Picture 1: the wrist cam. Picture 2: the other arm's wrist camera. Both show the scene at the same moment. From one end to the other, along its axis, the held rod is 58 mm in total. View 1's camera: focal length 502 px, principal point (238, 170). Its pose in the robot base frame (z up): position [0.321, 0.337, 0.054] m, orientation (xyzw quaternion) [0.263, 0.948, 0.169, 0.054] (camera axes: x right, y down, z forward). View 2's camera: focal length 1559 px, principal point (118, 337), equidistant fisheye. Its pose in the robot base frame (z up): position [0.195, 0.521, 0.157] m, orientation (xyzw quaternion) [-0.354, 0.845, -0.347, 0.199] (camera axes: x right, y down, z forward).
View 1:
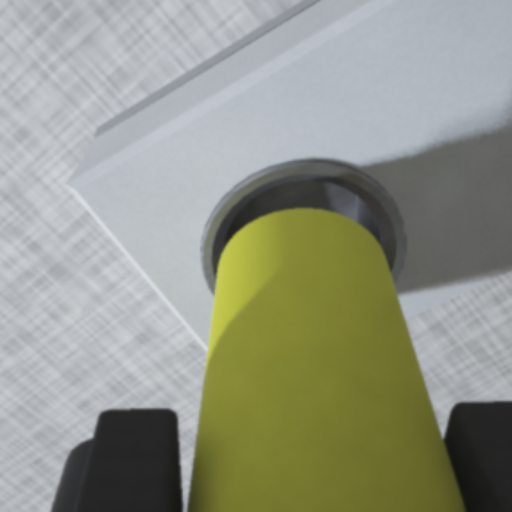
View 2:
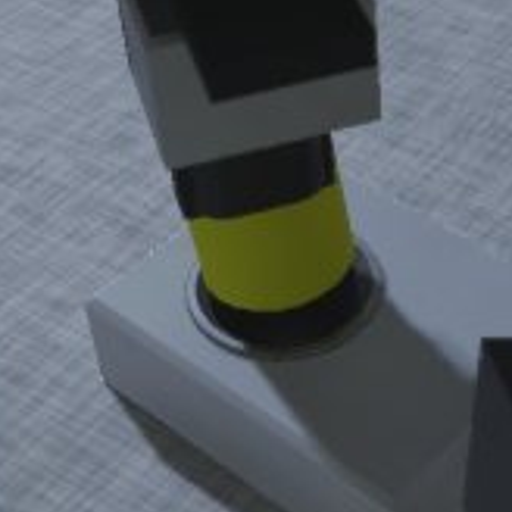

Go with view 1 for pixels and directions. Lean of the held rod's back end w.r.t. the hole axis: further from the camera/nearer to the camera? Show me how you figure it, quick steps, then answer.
If it were straight, the held rod would be seen about 36° from end-on
It's seen about 41° from end-on
Its back end leans 41 - 36 = 5° further from the camera, so its tip points nearer to the camera
=> further
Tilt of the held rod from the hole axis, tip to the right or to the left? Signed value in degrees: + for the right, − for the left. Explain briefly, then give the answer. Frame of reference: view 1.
Tip at (300, 269)
30 mm back along its center line: (317, 457)
If it were straight, that would be at (342, 441)
The difference has a component of 28.6 px to the left
At about 9.54 px/mm, that's 28.6 / 9.54 = 3.0 mm
Its back end leans asin(3.0 / 30) = 6° that way, so its tip points to the right
=> +6
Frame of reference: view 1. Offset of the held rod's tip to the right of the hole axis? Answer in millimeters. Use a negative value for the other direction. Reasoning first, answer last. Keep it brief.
Tip at (300, 269), hole at (304, 257)
Gap along the axis ≈ 3.1 mm
Pushed straight in, it lands at (298, 258)
Its miss has a component of 5.8 px to the left
Scale that way ≈ 6.13 px/mm
Offset = 5.8 / 6.13 = 0.9 mm
=> -0.9
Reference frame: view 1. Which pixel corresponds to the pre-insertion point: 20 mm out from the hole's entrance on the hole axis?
(327, 347)
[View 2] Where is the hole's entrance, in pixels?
(283, 282)
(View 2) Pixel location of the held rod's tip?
(280, 266)
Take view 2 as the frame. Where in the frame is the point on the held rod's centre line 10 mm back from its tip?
(268, 221)
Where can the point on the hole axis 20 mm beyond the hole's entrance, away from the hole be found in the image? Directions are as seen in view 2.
(274, 194)
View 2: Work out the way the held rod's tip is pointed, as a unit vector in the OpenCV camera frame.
[0.25, 0.71, 0.66]
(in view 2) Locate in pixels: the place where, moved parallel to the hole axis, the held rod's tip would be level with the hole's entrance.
(281, 279)
